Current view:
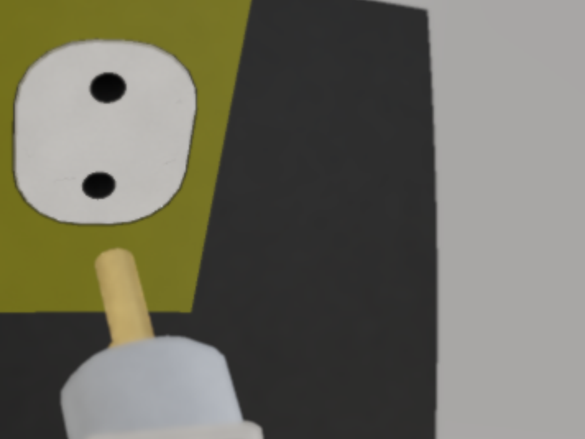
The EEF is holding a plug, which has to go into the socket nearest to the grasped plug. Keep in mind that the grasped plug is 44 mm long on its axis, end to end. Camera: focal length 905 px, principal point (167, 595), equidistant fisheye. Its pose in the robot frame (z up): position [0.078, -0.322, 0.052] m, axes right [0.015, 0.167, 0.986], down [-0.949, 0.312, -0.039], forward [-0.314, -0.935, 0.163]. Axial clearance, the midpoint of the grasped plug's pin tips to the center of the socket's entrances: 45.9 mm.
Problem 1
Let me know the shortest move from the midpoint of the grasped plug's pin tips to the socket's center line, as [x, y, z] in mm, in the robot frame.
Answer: [-2.4, -2.1, 1.3]
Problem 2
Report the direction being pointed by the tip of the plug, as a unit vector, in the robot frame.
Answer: [0.80, -0.58, -0.14]
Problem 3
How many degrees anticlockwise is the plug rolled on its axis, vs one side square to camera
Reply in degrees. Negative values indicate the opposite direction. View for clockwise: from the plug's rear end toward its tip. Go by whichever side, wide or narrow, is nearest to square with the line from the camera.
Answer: -4
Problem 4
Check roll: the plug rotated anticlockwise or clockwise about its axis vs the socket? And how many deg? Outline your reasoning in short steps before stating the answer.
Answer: Across its tip, its midline runs from (102, 307) to (135, 300)
Matched to the socket, that would run from (102, 305) to (135, 302)
So it's rolled about 11° anticlockwise
Final answer: Anticlockwise, 11 degrees
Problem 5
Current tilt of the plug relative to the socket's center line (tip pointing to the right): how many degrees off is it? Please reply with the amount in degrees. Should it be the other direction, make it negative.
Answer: -5
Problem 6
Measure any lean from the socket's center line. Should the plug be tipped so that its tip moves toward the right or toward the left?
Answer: Its tip should move toward the right.
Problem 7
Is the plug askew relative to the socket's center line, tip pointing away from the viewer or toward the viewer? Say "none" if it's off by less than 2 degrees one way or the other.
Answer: Toward
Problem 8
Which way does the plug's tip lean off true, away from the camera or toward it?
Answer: Toward
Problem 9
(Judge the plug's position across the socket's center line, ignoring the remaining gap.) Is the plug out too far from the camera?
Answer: No
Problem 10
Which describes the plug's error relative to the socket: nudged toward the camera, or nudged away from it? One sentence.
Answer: It's nudged toward the camera.
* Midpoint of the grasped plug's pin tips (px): (118, 303)
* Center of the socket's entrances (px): (103, 138)
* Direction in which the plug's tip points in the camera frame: [-0.22, -0.94, 0.26]
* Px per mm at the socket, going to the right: 6.2
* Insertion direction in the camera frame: [-0.12, -0.86, 0.50]
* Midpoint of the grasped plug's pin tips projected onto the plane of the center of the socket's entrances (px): (96, 121)
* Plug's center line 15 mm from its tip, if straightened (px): (129, 391)
